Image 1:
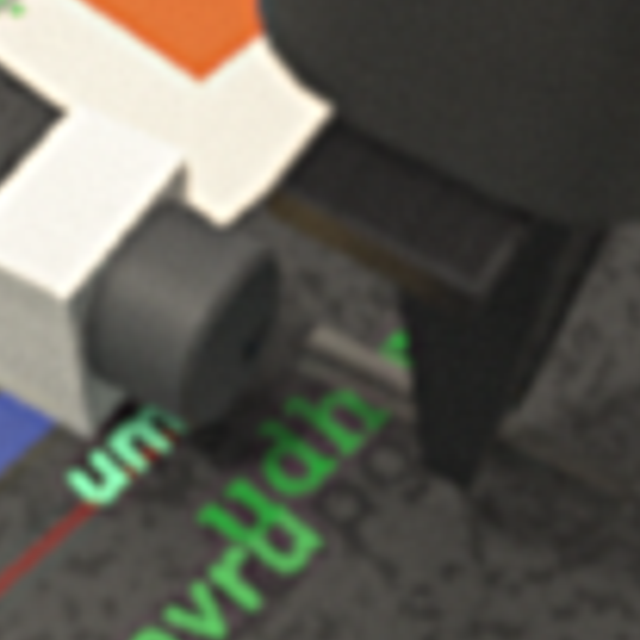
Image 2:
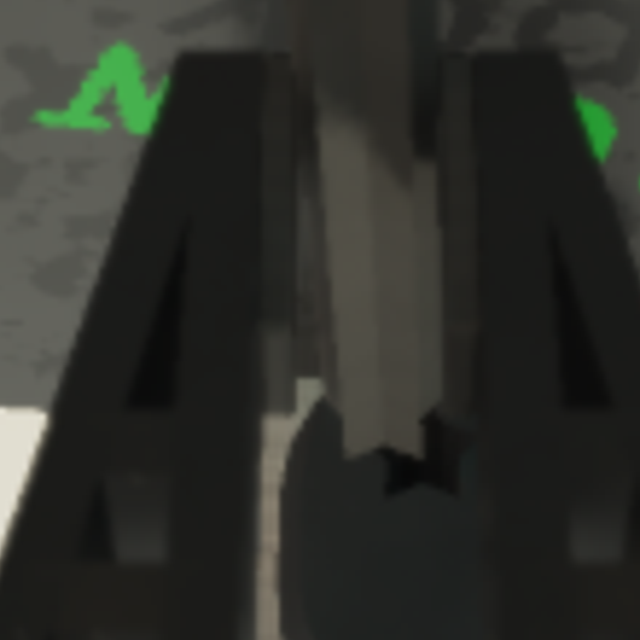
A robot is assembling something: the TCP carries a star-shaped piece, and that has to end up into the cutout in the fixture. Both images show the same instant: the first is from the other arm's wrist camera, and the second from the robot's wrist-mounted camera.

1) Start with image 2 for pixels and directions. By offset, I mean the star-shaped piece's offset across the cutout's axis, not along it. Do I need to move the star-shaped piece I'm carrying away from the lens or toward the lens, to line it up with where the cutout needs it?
I need to move it away from the lens.
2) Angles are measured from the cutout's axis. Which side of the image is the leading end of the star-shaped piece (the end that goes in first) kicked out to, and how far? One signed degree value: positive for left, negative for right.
-2°
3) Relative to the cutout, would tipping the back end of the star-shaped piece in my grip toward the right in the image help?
Yes
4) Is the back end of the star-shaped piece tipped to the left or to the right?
left
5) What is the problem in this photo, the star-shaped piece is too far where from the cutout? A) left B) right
A
